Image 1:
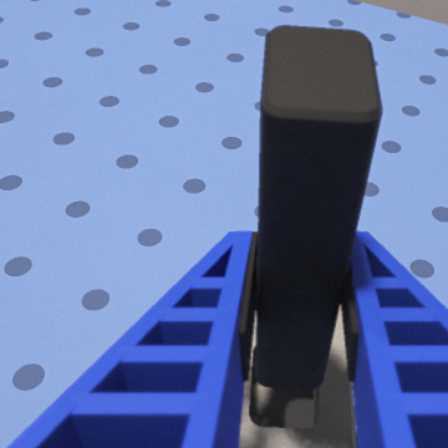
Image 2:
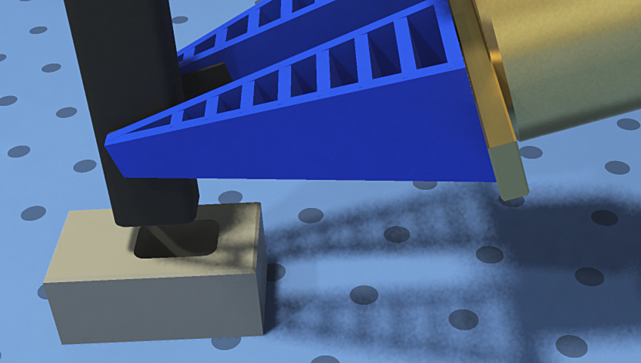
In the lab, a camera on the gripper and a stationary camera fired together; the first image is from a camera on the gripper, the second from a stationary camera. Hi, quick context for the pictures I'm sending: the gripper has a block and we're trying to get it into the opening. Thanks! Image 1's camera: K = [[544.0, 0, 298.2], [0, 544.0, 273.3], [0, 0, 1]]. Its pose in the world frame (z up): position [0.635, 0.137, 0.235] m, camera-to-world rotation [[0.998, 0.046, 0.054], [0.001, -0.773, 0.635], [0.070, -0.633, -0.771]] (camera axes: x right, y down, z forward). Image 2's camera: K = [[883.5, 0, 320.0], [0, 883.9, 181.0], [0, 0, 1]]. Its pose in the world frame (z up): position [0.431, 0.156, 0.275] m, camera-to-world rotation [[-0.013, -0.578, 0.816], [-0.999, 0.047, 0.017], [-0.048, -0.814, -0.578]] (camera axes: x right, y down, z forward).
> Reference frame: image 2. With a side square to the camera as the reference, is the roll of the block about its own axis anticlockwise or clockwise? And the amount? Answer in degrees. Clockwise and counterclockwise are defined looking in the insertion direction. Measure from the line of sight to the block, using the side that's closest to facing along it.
clockwise, 14°

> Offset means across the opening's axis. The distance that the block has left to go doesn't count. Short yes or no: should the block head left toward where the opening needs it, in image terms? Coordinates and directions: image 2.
No

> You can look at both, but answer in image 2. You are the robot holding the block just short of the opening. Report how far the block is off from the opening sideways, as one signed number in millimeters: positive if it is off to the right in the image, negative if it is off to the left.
-4.0 mm

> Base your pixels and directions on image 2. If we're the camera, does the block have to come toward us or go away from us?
toward us
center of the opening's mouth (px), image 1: (284, 381)
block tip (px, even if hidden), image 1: (290, 346)
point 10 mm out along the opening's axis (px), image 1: (287, 362)
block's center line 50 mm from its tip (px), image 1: (306, 198)
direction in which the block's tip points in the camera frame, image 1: [-0.07, 0.63, 0.77]
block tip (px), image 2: (158, 210)
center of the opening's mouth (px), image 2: (177, 238)
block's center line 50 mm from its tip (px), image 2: (129, 60)
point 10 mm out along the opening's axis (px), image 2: (172, 212)
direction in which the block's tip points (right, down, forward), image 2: [0.05, 0.81, 0.58]
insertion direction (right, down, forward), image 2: [0.05, 0.81, 0.58]
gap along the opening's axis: 10.4 mm
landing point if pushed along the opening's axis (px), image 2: (163, 237)
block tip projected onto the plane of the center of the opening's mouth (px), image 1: (287, 367)
